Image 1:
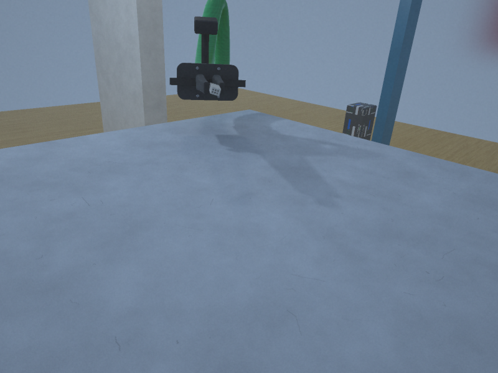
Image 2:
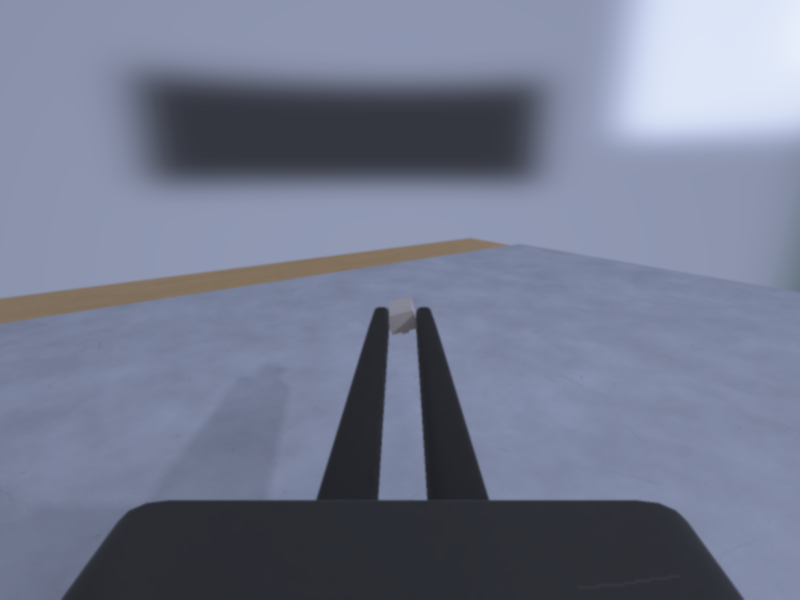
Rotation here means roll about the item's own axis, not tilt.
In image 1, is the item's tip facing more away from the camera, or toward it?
toward
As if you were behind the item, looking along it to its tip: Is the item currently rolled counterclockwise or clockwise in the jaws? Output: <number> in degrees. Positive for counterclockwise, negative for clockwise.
15
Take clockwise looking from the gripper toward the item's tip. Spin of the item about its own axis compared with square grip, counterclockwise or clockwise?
counterclockwise
